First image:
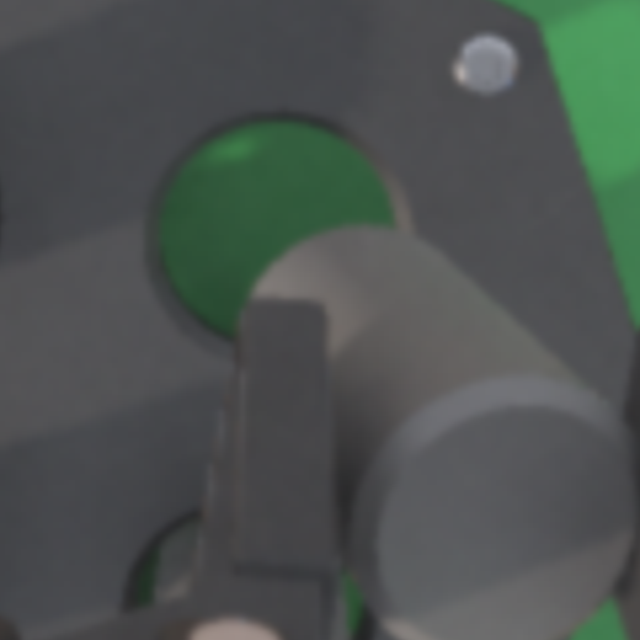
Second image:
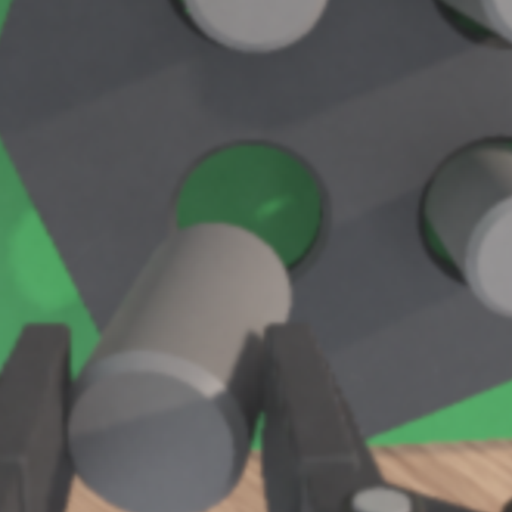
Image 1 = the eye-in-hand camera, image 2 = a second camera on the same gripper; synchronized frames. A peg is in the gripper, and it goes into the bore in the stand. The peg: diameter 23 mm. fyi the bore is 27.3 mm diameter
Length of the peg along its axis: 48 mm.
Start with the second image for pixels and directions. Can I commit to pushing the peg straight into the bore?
Not yet. Swing the peg's tail end 11° to the right, pivoting on its leading end. Move the peg 6.9 mm to the right. Then guide it straight in.
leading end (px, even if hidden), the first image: [353, 336]
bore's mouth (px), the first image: [278, 242]
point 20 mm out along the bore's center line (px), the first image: [279, 289]
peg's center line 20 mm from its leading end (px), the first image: [407, 404]
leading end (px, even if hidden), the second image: [217, 289]
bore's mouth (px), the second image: [250, 219]
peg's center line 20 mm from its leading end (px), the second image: [194, 343]
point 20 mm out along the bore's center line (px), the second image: [256, 257]
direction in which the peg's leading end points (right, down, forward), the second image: [0.19, -0.32, 0.93]
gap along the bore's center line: 34.7 mm
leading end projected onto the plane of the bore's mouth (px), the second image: [212, 218]
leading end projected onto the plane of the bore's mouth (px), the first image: [339, 248]
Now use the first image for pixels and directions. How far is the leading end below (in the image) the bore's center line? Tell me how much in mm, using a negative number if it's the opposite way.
0.7
